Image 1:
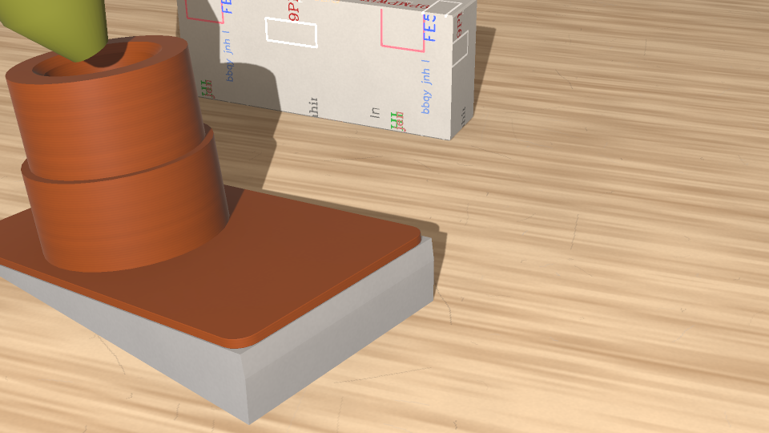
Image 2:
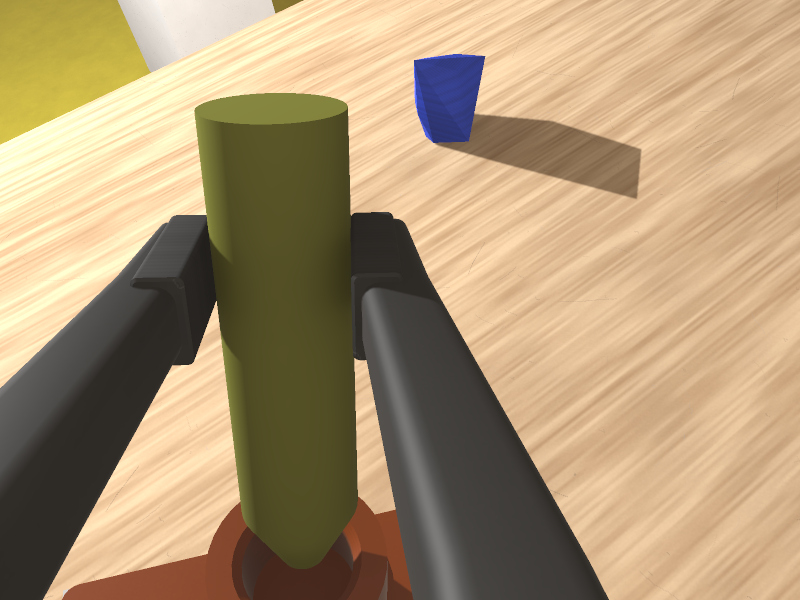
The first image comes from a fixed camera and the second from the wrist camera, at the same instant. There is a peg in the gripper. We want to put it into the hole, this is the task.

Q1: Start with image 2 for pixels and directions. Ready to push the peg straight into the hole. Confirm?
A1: No. Swing the peg's rear end 6° left and 21° toward the camera, pivoting on its tip. Move the peg 2 mm left. Then slide it straight in.
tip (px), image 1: x=90, y=49
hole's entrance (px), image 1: x=97, y=58
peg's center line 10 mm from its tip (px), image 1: x=65, y=14
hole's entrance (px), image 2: x=297, y=559
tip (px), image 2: x=303, y=552
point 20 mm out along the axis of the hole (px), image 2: x=288, y=522
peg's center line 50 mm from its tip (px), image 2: x=290, y=369
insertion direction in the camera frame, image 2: [-0.01, 0.66, 0.75]
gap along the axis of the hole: 2 mm
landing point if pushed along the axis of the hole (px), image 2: x=304, y=556
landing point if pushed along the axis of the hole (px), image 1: x=92, y=58
